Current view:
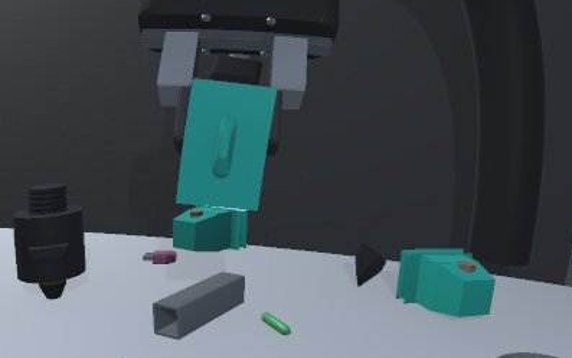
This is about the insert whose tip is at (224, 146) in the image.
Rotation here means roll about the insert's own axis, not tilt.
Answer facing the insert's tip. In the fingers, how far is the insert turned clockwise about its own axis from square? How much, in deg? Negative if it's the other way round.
5
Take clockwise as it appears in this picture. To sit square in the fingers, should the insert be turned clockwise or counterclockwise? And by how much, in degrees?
Counterclockwise, 5°
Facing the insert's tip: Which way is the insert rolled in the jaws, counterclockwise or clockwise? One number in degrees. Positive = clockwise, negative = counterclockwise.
5
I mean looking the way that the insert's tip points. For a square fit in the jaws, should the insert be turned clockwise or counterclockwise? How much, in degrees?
Clockwise, 5°
